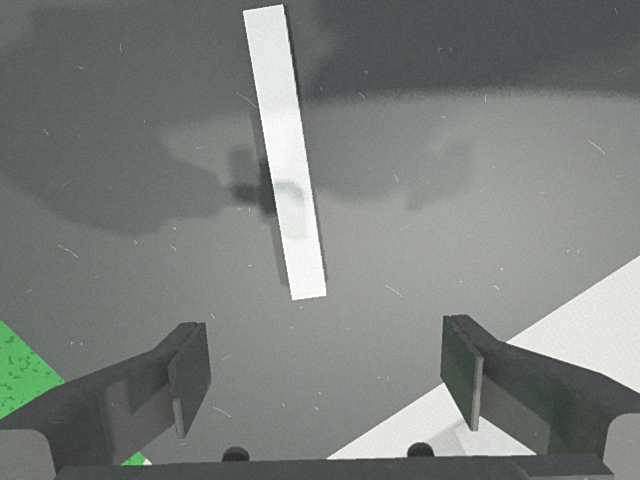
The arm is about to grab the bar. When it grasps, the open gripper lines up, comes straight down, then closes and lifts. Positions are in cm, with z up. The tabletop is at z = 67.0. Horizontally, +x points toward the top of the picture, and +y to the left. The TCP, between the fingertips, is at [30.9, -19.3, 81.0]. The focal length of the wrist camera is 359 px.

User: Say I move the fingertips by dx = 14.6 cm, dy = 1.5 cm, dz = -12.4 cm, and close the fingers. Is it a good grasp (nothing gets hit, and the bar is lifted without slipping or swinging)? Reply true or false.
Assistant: true

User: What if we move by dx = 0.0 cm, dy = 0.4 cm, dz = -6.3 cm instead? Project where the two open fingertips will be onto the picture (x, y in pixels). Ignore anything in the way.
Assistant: [237, 288] and [392, 284]

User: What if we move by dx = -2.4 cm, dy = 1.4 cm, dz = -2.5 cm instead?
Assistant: [197, 373] and [385, 368]

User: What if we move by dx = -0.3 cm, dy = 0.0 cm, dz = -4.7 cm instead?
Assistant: [238, 306] and [408, 302]

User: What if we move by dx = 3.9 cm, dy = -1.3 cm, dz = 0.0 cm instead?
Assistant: [241, 243] and [490, 236]

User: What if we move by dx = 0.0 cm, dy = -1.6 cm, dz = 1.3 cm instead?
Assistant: [248, 373] and [506, 366]

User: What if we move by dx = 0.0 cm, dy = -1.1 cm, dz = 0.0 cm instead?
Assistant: [241, 352] and [473, 346]

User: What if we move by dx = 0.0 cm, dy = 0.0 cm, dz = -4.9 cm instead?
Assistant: [239, 299] and [407, 294]

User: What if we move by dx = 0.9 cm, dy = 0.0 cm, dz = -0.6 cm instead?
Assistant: [212, 320] and [437, 313]
